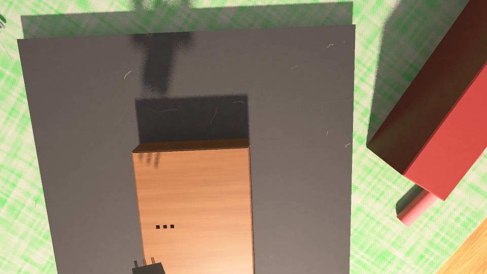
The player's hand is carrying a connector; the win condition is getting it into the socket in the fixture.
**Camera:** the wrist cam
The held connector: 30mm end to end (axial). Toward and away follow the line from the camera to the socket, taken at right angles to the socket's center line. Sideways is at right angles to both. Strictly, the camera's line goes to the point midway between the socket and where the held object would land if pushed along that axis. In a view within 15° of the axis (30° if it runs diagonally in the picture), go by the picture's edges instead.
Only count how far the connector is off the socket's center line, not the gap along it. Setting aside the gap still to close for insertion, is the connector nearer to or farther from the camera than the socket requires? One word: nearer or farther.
farther
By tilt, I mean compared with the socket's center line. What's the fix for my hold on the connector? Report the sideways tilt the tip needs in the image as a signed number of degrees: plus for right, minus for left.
19°
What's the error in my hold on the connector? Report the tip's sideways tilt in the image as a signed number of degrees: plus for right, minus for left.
-19°
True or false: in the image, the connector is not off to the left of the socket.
False
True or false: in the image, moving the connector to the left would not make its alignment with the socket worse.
False
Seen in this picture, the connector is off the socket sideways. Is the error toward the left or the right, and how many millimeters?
Toward the left, 2.9 mm
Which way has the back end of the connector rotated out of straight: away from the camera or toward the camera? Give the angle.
Toward the camera, 10°
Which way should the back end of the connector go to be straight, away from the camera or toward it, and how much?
Away from the camera, 10 degrees.
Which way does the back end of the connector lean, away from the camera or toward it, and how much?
Toward the camera, 10 degrees.
